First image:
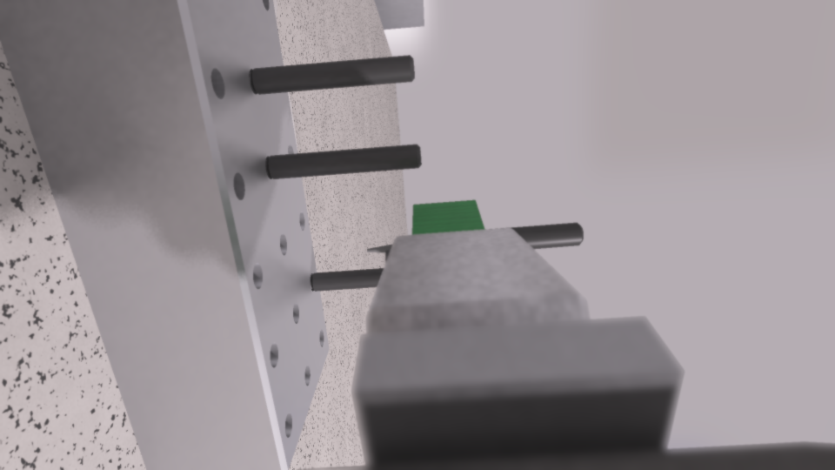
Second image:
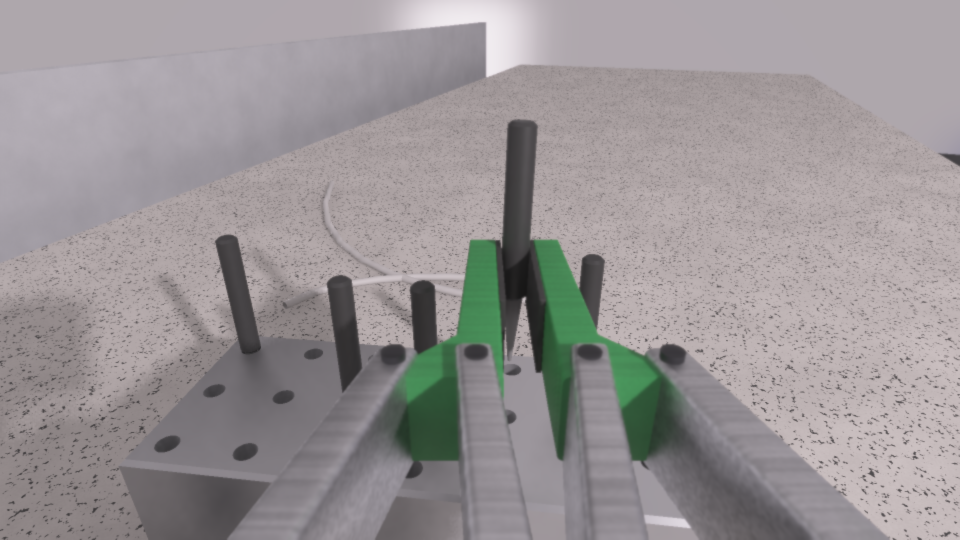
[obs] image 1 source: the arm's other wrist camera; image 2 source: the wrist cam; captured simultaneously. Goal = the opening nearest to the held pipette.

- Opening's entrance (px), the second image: (505, 416)

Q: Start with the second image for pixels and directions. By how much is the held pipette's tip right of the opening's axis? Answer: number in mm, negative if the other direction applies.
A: 0.7

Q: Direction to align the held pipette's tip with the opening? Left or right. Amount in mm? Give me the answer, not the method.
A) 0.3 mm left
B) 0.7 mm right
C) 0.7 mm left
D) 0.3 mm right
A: C
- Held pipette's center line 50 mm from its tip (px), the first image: (521, 238)
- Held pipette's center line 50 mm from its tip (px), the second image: (518, 196)

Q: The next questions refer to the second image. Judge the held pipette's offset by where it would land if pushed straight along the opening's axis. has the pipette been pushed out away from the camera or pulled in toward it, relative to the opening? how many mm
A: pulled in toward the camera, 8.3 mm
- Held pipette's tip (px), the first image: (367, 250)
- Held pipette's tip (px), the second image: (509, 360)
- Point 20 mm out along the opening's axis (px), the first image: (342, 240)

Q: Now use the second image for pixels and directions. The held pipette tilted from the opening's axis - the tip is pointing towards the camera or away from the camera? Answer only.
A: Towards
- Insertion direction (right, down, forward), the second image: [0.00, 0.90, 0.45]
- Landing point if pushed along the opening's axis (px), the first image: (277, 256)
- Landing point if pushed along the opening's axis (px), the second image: (507, 434)
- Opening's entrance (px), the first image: (283, 244)
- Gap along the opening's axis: 29.1 mm

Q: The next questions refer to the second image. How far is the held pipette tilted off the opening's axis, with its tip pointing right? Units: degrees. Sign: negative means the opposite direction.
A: -1

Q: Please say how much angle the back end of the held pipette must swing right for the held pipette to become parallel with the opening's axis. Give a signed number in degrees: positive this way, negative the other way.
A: -1

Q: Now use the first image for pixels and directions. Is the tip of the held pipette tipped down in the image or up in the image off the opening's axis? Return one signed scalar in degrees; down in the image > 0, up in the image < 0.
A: 0
